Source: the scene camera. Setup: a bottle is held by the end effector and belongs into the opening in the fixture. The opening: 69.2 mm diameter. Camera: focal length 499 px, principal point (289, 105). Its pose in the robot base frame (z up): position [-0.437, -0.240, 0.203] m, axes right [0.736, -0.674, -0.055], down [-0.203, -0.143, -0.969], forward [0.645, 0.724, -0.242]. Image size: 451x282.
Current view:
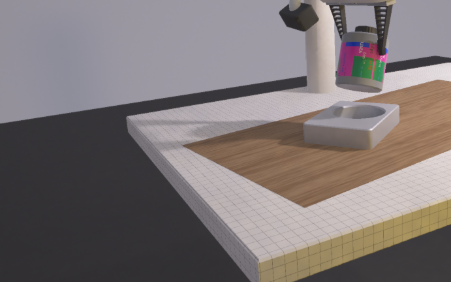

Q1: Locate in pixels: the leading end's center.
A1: (358, 88)

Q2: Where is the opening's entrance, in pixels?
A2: (358, 111)

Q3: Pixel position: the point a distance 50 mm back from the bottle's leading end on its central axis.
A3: (363, 52)

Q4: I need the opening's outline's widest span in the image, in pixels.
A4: 51 px

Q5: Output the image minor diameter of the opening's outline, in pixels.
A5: 13 px

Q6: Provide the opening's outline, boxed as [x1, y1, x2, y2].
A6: [333, 105, 384, 118]

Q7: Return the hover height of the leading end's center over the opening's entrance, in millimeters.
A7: 31.8 mm

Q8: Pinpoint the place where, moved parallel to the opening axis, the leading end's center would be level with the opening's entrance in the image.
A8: (358, 111)

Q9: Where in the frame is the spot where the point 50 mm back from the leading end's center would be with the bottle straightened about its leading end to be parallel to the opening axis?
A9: (357, 51)

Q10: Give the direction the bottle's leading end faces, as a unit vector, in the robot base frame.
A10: [-0.37, -0.10, -0.93]

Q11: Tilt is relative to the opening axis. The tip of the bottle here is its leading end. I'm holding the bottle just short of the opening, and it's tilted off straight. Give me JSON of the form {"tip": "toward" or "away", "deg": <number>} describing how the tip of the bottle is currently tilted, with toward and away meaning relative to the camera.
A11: {"tip": "toward", "deg": 20.3}

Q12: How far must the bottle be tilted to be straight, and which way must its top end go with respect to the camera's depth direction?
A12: 20.3 degrees, top end toward the camera

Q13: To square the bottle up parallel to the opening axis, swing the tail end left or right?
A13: left

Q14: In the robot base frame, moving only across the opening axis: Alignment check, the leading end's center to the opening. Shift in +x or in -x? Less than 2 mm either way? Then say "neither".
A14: neither

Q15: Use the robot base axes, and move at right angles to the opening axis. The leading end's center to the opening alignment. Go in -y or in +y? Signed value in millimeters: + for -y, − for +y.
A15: -0.3

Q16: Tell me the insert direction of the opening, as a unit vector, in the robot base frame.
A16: [0.00, 0.00, -1.00]

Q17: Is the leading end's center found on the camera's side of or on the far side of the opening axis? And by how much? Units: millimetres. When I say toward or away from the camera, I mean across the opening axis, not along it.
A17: Unclear from this view: somewhere between 18.0 mm to the camera's side and 4.0 mm to the far side. A closer look or another angle would help.
